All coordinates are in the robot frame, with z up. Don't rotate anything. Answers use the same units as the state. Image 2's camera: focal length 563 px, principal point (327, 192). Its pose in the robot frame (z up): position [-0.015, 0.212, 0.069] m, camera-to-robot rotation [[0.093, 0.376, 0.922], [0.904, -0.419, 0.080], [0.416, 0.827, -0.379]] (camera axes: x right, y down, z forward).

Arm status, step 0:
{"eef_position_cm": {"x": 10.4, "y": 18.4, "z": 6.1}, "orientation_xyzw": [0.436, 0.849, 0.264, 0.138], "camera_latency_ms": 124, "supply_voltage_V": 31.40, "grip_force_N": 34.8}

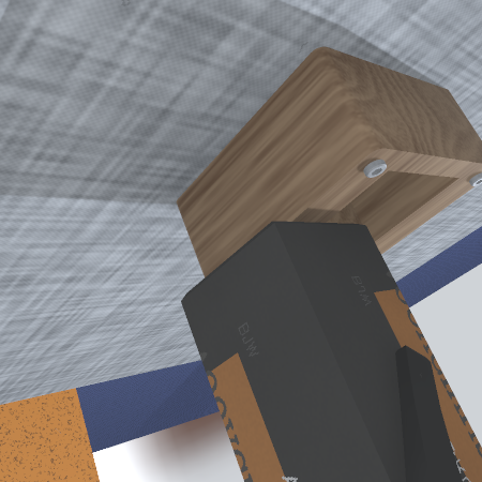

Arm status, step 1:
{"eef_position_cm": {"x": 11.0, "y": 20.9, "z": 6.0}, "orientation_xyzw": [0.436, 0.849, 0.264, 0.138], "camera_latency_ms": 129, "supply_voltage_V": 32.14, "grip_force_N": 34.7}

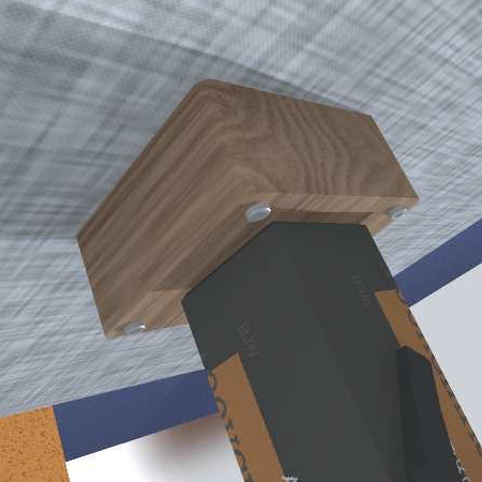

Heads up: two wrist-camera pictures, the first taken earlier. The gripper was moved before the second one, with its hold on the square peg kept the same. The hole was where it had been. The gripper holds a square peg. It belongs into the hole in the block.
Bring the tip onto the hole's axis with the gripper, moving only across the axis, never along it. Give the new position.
{"x": 11.3, "y": 21.2, "z": 6.0}
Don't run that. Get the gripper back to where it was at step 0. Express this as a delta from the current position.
{"x": -0.6, "y": -2.5, "z": 0.1}
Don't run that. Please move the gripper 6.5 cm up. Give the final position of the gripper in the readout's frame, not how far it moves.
{"x": 11.0, "y": 20.9, "z": 12.5}
